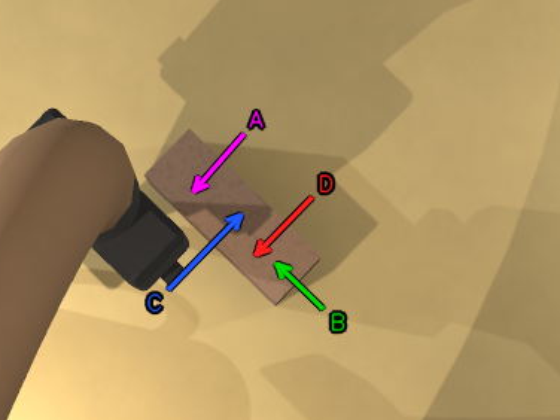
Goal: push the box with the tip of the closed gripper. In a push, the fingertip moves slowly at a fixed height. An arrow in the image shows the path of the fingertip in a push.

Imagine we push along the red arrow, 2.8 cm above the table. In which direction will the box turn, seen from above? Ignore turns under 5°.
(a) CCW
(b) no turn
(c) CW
c
